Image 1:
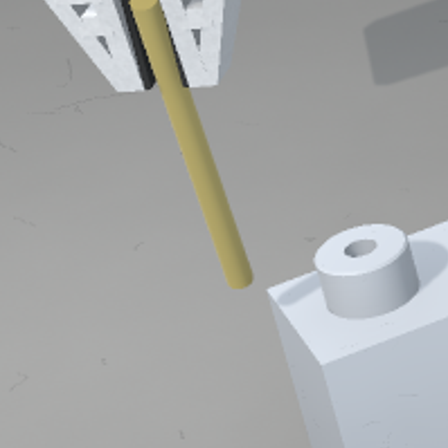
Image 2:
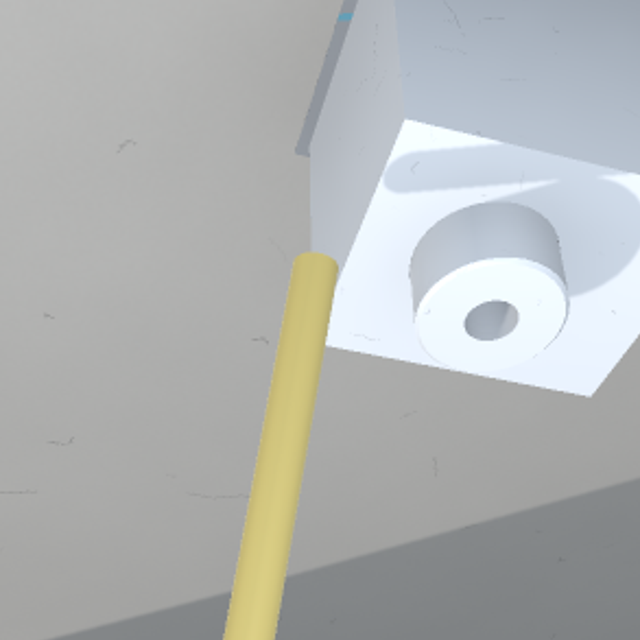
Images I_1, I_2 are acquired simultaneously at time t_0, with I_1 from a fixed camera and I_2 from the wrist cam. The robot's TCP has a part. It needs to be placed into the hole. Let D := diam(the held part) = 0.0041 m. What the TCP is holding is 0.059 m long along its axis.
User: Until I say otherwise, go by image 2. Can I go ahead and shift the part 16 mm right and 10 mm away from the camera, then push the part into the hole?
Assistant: No. Swing the part's back end 12° right and 14° towards the camera, pivoting on its tip. Then make that move, and push it straight in.
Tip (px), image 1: (240, 278)
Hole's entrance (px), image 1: (360, 248)
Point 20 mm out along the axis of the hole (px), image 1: (329, 133)
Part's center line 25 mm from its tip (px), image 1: (201, 165)
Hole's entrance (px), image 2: (491, 321)
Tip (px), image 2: (315, 266)
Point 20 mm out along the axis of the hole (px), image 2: (514, 487)
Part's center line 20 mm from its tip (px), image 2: (279, 469)
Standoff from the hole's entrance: 1 mm
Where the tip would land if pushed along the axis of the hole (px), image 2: (315, 260)
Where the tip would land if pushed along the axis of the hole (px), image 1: (241, 283)
